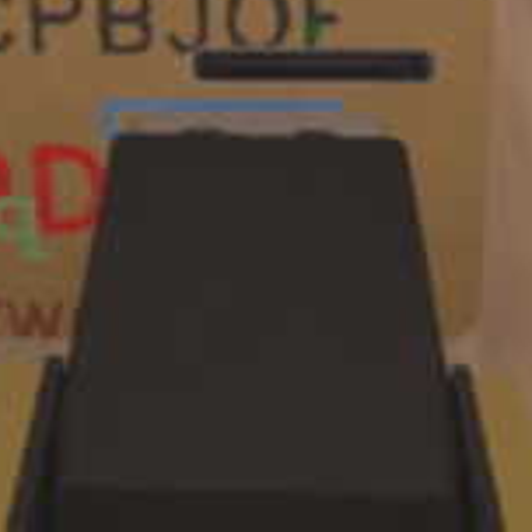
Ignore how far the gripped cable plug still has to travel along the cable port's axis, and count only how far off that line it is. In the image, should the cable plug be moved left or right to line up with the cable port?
Right
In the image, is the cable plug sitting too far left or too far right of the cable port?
Left
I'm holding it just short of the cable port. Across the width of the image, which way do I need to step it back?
To the right.
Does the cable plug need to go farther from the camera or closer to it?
Closer to the camera, by 2 mm.
